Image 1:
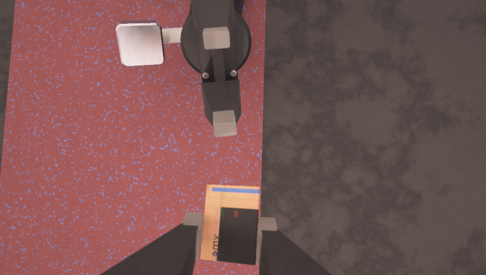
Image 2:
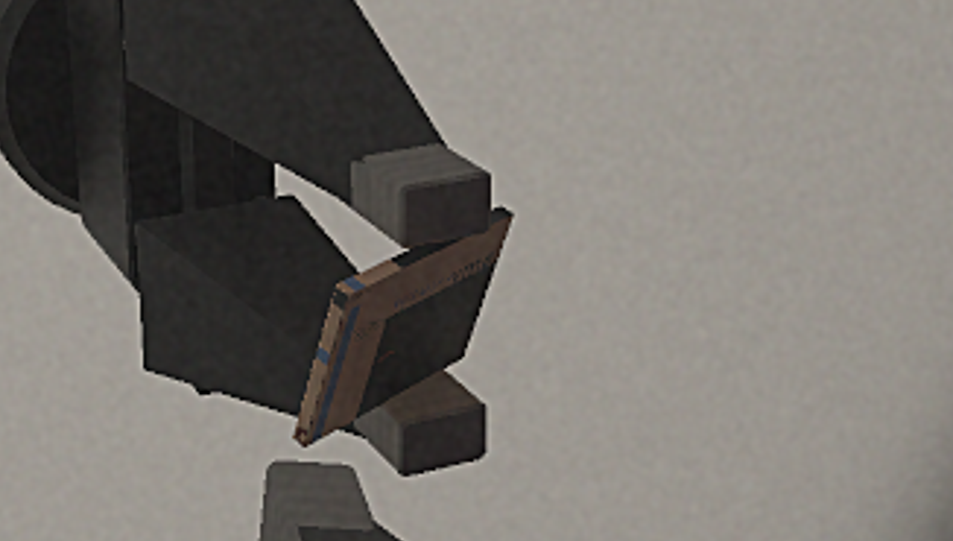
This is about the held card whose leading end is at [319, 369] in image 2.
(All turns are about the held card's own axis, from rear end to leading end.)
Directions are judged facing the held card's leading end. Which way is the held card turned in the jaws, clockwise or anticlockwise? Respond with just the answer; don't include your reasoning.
Clockwise
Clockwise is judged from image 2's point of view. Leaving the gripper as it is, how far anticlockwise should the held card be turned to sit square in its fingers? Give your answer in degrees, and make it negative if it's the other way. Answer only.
18
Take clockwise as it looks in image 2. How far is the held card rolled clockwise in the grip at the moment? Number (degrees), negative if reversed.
18
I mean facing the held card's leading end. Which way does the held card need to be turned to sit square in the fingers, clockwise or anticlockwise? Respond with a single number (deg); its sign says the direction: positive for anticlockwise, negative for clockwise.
18
